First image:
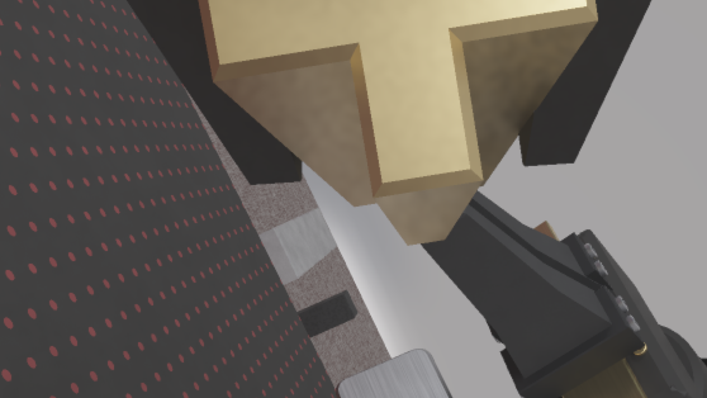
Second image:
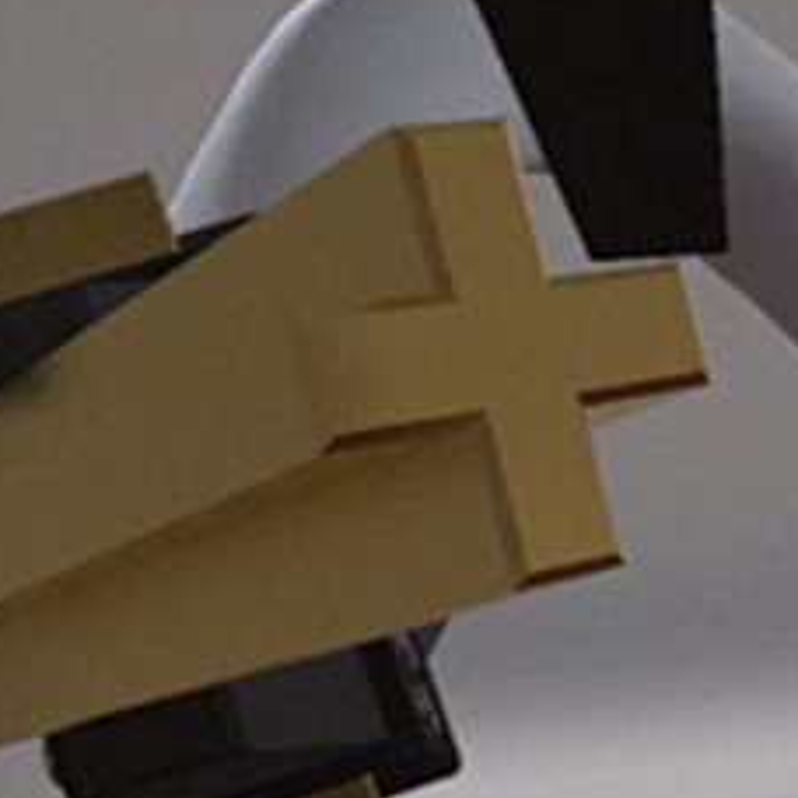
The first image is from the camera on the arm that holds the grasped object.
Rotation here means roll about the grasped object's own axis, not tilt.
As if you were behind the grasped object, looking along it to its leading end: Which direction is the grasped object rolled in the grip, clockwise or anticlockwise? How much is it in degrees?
anticlockwise, 5°
